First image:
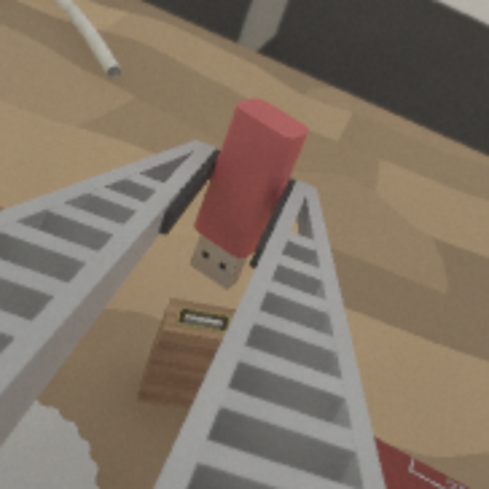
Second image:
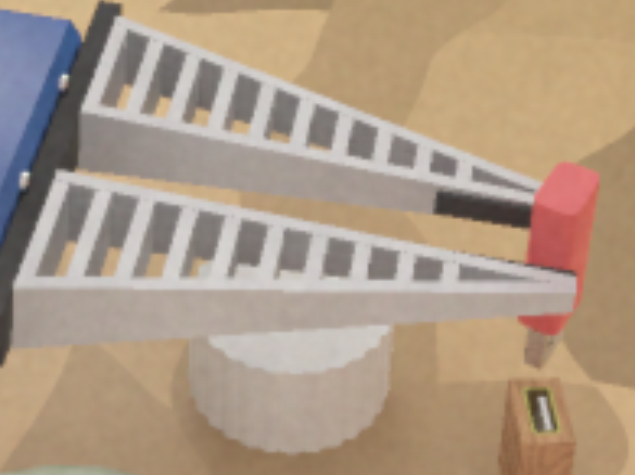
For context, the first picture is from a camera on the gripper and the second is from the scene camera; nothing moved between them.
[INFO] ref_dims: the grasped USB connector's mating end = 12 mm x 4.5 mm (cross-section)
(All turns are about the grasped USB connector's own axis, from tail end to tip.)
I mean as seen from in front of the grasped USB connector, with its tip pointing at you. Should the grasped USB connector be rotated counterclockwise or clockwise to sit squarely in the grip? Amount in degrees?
clockwise, 20°
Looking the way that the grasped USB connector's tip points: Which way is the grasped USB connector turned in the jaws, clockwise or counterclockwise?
clockwise
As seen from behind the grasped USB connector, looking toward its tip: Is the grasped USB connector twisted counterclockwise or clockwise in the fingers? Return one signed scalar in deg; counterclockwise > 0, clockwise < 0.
-20
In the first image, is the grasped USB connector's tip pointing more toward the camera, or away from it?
away
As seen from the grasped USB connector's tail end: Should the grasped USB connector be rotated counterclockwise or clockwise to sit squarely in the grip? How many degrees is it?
counterclockwise, 20°
